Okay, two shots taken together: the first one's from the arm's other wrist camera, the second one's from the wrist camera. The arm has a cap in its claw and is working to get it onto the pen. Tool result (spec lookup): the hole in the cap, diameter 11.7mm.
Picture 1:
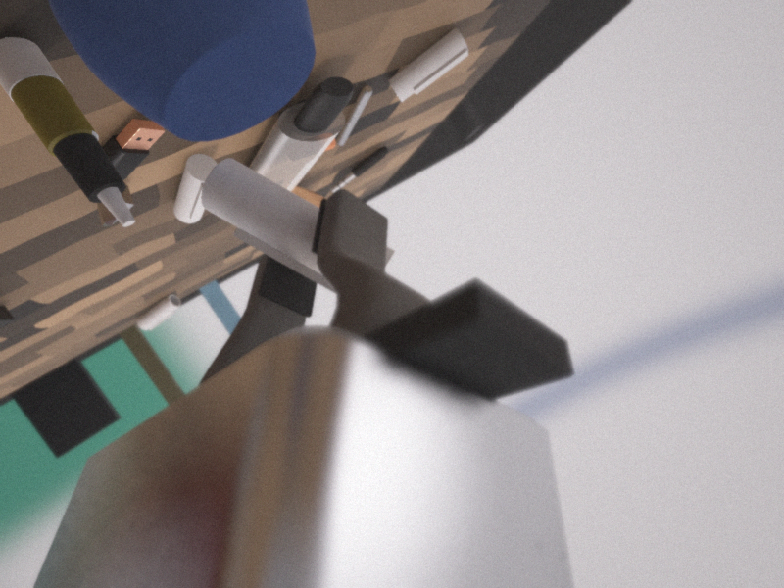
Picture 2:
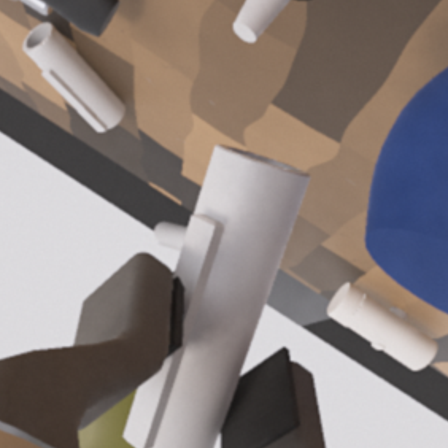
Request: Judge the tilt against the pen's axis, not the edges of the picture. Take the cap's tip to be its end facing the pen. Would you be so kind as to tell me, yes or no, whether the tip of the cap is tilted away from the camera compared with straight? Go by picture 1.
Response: Yes
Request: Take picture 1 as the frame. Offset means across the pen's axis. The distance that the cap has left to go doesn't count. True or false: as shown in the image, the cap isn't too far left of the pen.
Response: True
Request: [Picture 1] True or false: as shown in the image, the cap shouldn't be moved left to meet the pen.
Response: False
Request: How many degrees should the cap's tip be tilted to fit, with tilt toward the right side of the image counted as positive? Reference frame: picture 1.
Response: 25°
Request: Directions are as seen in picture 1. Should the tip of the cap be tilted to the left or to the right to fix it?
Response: The tip should be tilted to the right.
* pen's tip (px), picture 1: (129, 223)
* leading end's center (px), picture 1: (219, 183)
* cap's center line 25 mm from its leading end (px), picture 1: (300, 230)
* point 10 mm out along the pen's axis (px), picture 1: (151, 255)
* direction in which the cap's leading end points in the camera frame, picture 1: [-0.87, -0.49, 0.00]
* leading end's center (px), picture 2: (263, 159)
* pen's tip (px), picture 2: (244, 32)
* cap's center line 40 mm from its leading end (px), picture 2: (186, 389)
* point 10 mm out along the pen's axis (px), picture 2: (198, 100)
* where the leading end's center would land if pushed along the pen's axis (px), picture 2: (275, 140)
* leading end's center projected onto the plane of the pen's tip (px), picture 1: (211, 172)
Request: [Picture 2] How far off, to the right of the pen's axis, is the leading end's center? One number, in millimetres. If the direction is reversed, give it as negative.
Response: 11
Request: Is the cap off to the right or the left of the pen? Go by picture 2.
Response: It's off to the right.
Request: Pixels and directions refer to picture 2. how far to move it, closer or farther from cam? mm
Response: closer, 22 mm
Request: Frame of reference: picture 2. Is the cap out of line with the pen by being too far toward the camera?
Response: No
